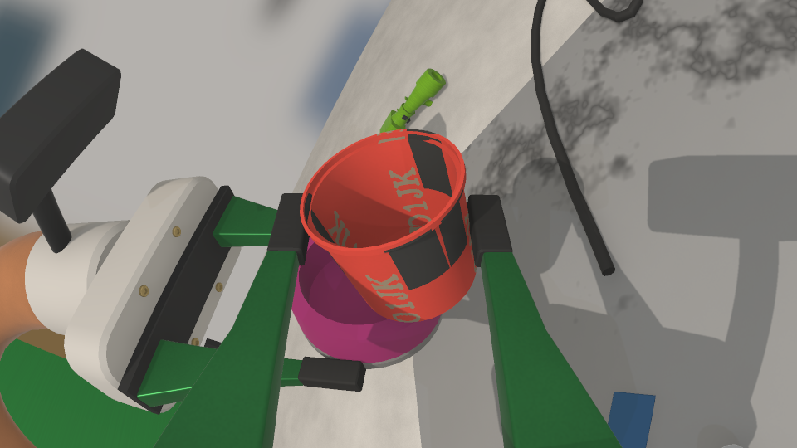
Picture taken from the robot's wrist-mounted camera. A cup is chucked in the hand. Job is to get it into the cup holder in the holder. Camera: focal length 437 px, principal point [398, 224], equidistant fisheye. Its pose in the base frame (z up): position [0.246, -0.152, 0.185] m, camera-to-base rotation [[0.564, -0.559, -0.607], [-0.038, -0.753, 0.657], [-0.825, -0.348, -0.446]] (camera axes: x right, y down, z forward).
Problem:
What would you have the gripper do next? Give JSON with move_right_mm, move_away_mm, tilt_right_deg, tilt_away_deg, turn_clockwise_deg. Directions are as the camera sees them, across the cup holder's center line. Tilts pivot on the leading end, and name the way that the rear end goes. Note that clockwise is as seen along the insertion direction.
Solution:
{"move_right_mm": -18.3, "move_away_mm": 7.6, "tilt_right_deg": 13, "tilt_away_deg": -2, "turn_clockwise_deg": 0}

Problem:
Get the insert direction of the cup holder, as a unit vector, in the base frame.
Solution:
[-0.79, -0.04, -0.62]

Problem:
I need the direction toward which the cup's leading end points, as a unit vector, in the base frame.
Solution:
[-0.63, -0.05, -0.78]

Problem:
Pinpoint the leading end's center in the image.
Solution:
[417, 269]

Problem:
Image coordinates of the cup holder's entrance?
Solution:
[362, 267]

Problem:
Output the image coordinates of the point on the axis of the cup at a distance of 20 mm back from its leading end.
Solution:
[400, 230]

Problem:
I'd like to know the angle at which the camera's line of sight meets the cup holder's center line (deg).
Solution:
38

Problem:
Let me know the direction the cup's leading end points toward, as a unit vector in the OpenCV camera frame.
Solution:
[0.29, 0.66, 0.70]

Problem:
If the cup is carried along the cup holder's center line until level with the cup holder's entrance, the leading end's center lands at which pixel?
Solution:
[417, 277]

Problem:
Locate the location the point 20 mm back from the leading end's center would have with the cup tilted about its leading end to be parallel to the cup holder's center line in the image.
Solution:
[415, 229]
